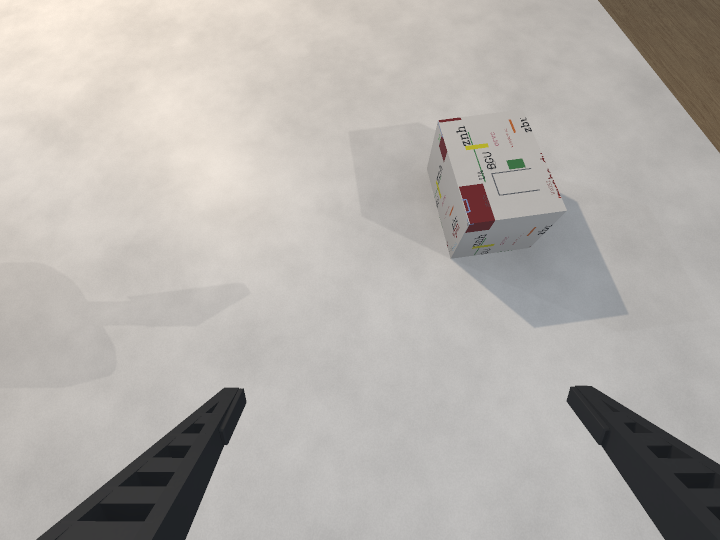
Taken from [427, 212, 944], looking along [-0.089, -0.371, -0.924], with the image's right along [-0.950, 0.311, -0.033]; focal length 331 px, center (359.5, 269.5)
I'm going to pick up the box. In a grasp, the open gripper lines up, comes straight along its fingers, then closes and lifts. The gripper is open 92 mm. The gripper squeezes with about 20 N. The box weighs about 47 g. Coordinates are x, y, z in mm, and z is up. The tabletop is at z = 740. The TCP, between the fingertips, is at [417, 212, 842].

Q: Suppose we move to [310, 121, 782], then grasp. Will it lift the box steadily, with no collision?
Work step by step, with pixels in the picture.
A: Open fingertips: [432, 180] and [591, 176]
Their height above the table: 42 mm
Way in: clear.
The fingers overlap it by 8 mm from their tips.
Width at the pads: 56 mm
Once gripped, the pads press on it about 10° from head-on.
Weight: about 47 g
Center of mass: [485, 186]
The pads can hold that.
Answer: Yes

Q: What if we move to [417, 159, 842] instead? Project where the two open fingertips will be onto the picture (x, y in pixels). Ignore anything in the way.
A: [217, 241] and [483, 236]

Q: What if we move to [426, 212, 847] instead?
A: [207, 404] and [548, 403]
